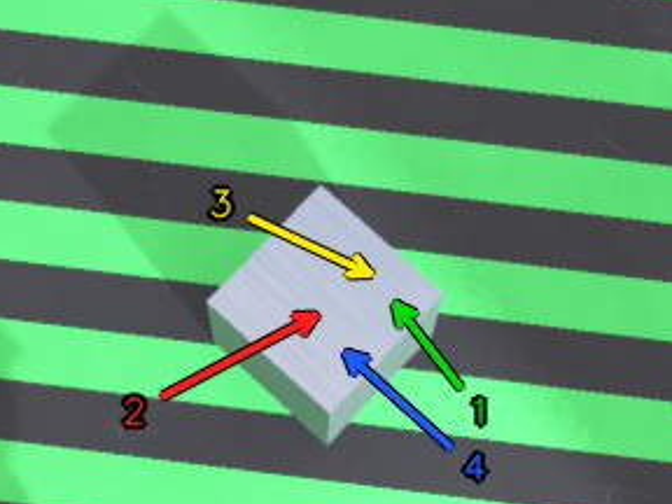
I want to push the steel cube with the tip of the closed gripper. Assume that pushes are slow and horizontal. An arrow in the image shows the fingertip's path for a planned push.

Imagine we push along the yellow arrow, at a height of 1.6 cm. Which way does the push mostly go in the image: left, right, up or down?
right

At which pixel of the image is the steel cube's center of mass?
(324, 319)

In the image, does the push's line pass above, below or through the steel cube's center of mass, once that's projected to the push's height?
Above it

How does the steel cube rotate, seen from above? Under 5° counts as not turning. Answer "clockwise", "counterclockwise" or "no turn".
clockwise
